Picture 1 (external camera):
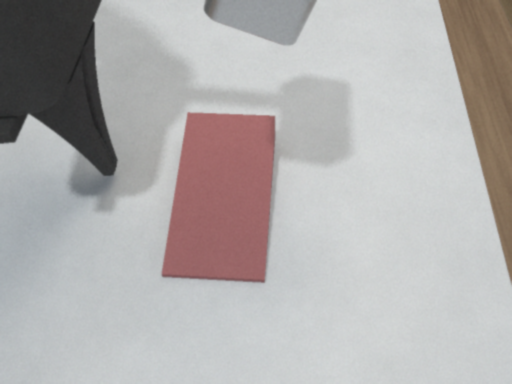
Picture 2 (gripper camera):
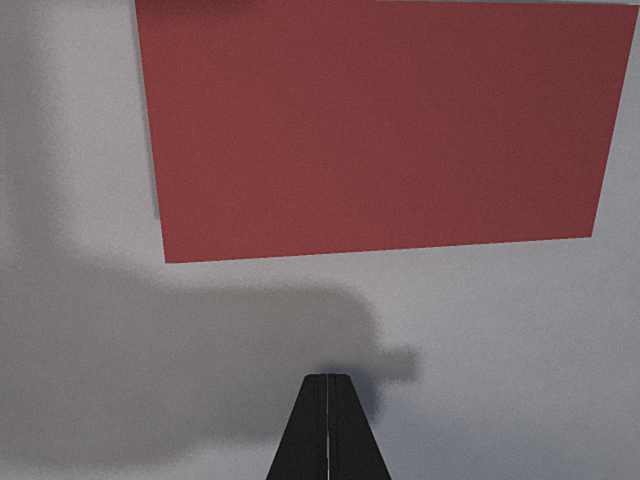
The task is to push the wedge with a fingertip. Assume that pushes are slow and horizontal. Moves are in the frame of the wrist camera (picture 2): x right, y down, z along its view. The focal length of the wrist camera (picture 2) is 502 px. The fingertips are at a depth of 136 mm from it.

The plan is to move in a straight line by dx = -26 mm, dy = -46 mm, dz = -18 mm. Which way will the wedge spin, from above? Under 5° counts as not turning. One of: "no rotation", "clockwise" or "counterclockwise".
clockwise
